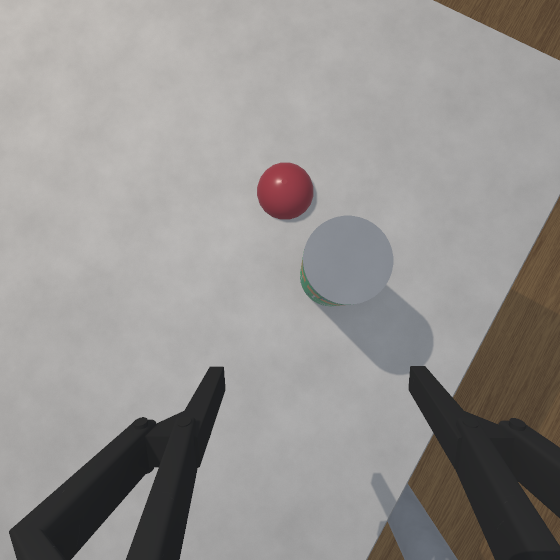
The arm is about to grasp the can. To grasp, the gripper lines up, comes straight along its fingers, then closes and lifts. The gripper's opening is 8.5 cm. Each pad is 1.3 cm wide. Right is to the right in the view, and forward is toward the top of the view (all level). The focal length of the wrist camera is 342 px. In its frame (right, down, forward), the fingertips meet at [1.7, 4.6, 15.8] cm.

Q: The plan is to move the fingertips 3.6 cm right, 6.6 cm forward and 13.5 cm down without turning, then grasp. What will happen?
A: It's held firmly, and lifts cleanly.

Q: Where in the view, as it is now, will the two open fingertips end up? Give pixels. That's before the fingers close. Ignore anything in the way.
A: [298, 270] and [396, 269]

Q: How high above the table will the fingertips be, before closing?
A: 7.5 cm

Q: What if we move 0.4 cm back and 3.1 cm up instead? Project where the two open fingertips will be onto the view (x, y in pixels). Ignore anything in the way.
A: [207, 407] and [438, 407]

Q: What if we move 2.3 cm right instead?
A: [274, 379] and [461, 378]

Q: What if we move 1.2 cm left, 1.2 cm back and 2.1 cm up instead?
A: [183, 420] and [397, 421]

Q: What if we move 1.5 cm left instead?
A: [193, 378] and [376, 377]

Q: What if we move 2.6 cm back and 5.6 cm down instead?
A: [242, 403] and [379, 403]

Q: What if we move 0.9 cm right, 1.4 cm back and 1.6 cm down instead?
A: [248, 399] and [417, 399]
